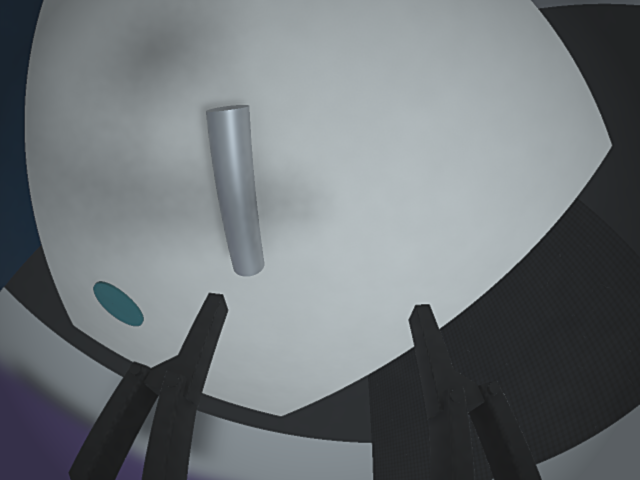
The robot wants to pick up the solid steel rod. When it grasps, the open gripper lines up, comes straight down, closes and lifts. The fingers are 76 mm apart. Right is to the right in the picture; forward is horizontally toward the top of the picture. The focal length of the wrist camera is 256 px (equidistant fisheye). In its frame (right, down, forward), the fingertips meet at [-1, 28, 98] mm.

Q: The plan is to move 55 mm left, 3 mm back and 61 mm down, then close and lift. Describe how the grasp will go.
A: The fingers miss it, and close on air.

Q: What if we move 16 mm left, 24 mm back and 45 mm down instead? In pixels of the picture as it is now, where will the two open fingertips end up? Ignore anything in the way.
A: [233, 269] and [359, 277]

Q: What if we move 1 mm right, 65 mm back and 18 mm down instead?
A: [262, 345] and [380, 351]

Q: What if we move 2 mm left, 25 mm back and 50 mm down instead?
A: [256, 267] and [380, 273]

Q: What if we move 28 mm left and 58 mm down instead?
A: [214, 225] and [341, 231]
